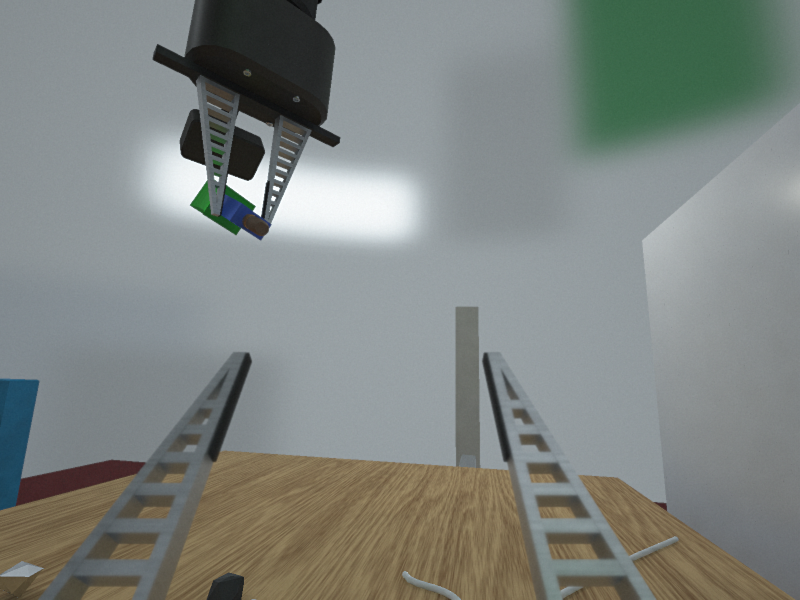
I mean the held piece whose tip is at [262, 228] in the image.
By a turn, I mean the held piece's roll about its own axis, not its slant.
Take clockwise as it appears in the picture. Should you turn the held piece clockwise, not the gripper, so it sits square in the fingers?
no
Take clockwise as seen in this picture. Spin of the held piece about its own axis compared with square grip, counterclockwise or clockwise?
clockwise
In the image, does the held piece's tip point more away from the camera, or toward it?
toward
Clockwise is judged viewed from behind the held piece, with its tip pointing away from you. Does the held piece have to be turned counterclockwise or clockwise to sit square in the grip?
clockwise
